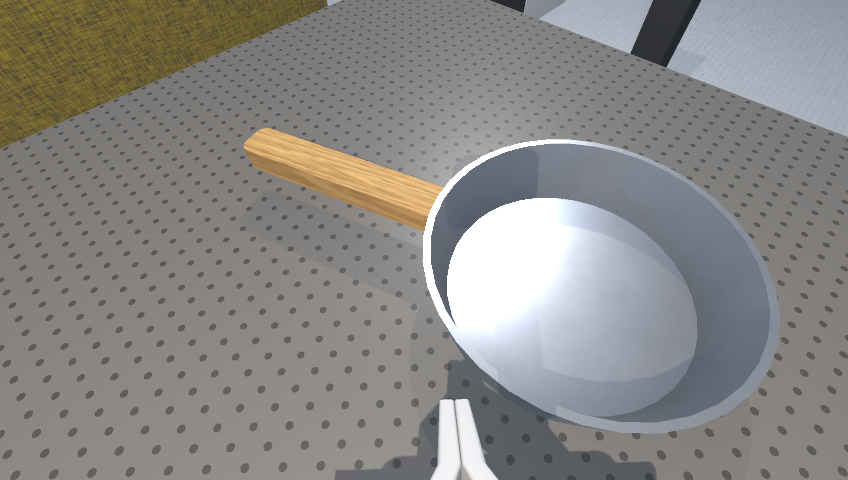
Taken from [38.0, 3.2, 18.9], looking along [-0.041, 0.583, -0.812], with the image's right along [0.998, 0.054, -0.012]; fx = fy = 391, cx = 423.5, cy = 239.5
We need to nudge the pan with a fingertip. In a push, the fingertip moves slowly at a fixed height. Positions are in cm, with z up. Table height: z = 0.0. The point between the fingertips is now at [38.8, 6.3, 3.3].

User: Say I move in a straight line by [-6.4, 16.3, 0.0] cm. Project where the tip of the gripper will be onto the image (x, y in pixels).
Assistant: [352, 128]

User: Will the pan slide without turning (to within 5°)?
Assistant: No.

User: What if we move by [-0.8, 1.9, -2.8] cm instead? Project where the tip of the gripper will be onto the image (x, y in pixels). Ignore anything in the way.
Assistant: [434, 386]
